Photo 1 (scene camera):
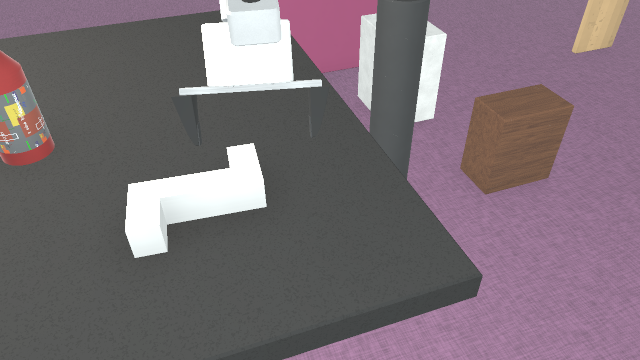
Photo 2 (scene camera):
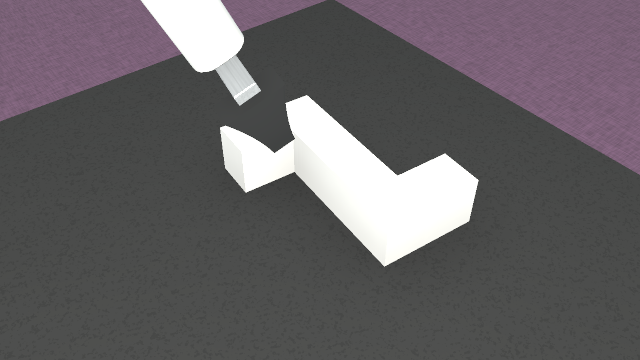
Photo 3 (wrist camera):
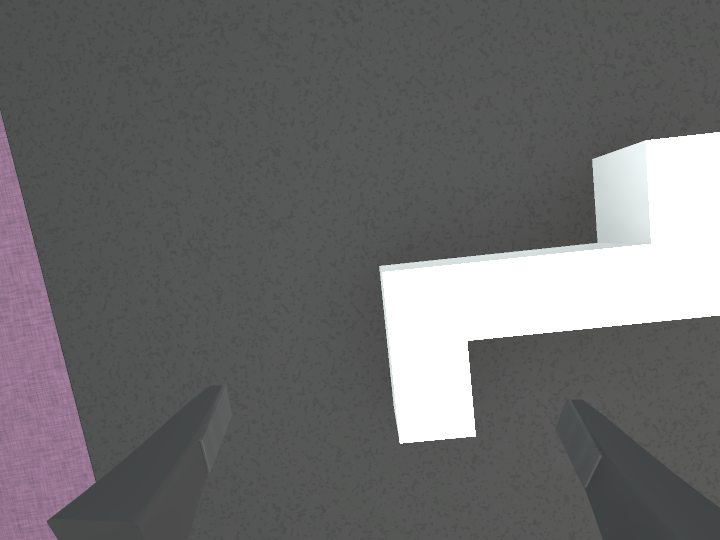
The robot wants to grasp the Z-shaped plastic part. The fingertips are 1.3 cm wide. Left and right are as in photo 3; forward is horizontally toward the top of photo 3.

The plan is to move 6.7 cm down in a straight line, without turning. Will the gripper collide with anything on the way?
Yes
